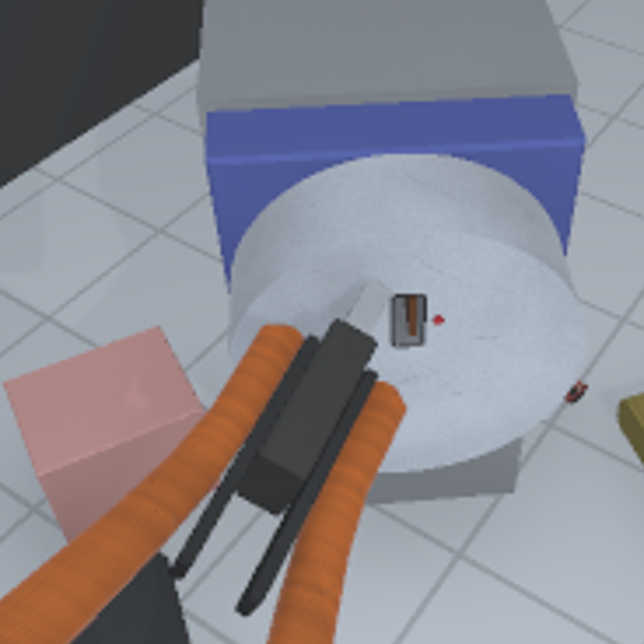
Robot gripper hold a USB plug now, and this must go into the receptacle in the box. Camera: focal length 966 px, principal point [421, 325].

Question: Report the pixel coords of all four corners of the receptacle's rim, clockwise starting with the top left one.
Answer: [394, 297], [423, 295], [422, 344], [394, 346]

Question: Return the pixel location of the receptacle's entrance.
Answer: [408, 321]

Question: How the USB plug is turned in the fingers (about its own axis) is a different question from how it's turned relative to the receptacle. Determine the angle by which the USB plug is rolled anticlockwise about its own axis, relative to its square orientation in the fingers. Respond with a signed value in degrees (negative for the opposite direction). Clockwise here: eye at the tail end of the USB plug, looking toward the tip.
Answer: 2

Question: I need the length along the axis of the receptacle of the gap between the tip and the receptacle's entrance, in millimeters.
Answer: 2.4 mm

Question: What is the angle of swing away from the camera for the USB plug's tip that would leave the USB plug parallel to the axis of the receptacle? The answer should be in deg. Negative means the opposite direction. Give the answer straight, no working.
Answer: 3

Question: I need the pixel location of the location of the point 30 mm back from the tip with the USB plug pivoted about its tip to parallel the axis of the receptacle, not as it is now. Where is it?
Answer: [386, 440]

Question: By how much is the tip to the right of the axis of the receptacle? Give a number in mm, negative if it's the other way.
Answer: -6.0

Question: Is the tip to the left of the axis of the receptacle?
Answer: Yes

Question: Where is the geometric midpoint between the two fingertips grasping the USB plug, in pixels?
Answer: [336, 364]

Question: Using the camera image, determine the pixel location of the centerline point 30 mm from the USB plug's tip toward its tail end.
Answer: [295, 439]

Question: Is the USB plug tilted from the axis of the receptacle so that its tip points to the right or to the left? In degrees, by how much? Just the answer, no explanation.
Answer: Right, 28°

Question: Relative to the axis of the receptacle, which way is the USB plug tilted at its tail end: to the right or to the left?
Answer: Left

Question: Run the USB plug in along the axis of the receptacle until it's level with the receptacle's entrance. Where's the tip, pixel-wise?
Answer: [370, 290]

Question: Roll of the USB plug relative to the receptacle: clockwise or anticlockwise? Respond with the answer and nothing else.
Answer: Clockwise

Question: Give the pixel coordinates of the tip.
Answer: [371, 300]

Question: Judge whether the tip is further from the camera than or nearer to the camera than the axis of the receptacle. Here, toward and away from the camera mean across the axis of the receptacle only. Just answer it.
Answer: Nearer

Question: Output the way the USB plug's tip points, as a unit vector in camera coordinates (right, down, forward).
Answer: [0.36, -0.73, 0.58]

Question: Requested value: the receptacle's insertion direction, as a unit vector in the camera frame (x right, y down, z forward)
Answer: [-0.11, -0.72, 0.68]
